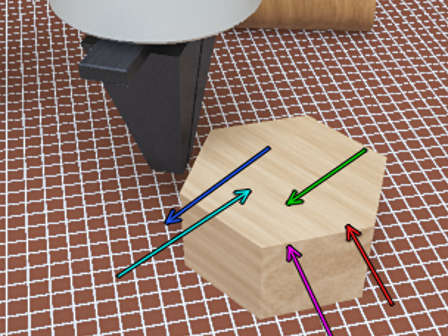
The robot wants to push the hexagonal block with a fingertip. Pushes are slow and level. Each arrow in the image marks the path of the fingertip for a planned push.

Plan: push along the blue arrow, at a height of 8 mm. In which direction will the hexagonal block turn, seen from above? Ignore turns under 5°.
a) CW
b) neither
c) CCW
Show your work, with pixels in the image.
The push goes from (268, 148) to (166, 222).
In the image, it goes mostly left.
The center of mass is at (284, 211). Projected to the push's height, it's at (283, 231).
The push's line passes above the center of mass.
Pushing left, above the center of mass, turns it counterclockwise.
Answer: c
